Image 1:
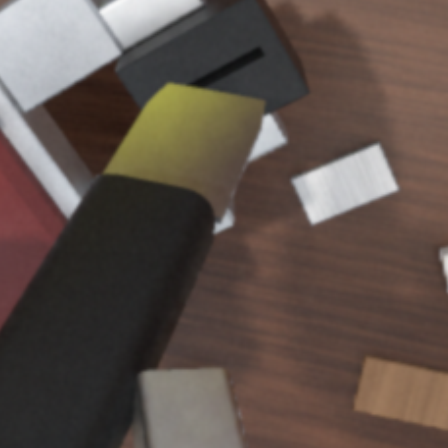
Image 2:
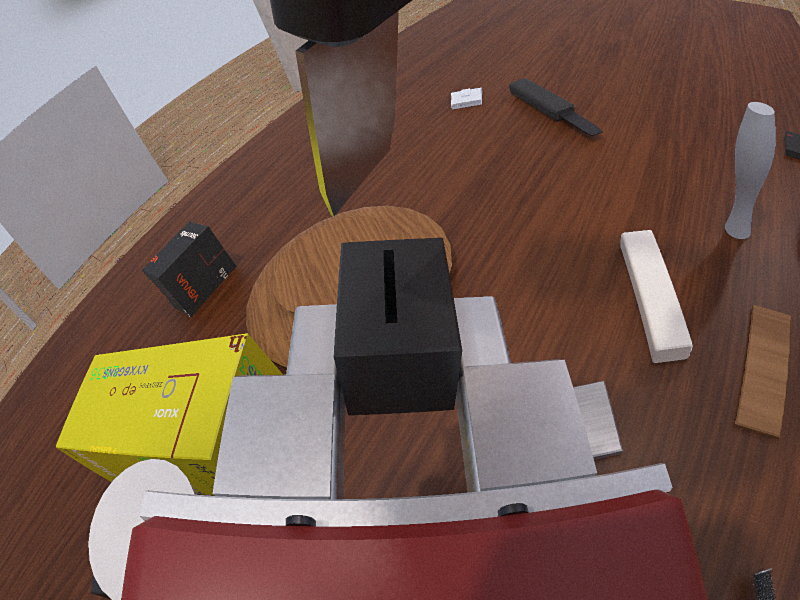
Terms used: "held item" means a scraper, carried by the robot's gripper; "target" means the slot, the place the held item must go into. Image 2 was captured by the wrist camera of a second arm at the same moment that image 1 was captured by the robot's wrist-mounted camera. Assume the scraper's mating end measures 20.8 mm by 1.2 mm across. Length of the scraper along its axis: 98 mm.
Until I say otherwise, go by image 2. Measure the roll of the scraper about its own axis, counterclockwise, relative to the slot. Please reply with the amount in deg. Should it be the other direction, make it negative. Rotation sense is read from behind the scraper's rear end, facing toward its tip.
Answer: -33

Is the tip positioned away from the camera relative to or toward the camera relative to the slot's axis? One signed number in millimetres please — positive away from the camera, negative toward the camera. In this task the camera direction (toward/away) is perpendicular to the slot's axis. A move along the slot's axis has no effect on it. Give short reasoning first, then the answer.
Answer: Image 2: tip at (361, 181), slot at (389, 283)
Image 1: tip at (216, 92), slot at (216, 75)
Let g be the gap along the axis, d the offset away from image 2's camera, and s the offset to the right in image 2
s ≈ -3.9 mm
In image 2 it looks 18.9 mm out along the axis: 0.71 g + 0.71 d + 0.02 s = 18.9
In image 1 it looks 3.2 mm out along the axis: 0.31 g - 0.52 d + 0.79 s = 3.2
Solving: g = 24.3 mm, d = 2.4 mm
=> 2.4

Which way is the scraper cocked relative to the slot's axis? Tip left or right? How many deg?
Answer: 2 degrees left

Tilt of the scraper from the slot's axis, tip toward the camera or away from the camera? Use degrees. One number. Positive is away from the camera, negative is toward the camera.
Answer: 19

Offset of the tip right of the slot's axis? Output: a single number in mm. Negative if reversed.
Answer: -3.9
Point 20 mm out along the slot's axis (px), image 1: (216, 108)
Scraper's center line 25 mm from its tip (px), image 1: (175, 170)
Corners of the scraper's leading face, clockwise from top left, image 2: (386, 149), (389, 151), (334, 216), (331, 214)
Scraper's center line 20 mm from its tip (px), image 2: (356, 97)
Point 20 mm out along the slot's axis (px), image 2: (385, 206)
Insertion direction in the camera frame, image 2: [0.03, 0.68, 0.73]
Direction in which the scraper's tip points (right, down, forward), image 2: [-0.03, 0.41, 0.91]
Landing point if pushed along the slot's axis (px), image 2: (370, 277)
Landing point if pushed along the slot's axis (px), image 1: (216, 53)

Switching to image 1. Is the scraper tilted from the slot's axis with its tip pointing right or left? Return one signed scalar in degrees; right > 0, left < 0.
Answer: 15

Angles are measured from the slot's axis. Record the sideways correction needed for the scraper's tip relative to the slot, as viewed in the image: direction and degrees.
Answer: Left, 15°

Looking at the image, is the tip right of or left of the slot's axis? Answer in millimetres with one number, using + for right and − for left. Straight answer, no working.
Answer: -0.1
